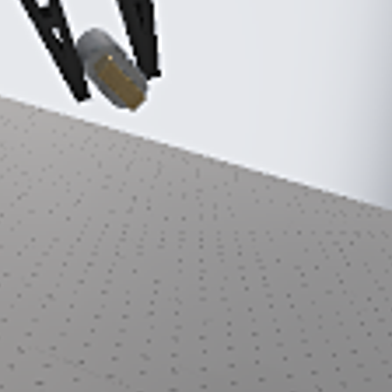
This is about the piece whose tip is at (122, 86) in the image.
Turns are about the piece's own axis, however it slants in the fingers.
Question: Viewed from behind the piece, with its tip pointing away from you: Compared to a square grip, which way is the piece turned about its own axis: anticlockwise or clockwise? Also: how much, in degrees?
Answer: 26.0 degrees clockwise
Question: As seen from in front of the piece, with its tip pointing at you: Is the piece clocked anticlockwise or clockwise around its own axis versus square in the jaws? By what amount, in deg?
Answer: 26.0 degrees anticlockwise
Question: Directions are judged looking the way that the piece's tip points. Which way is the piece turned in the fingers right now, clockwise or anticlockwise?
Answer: Clockwise
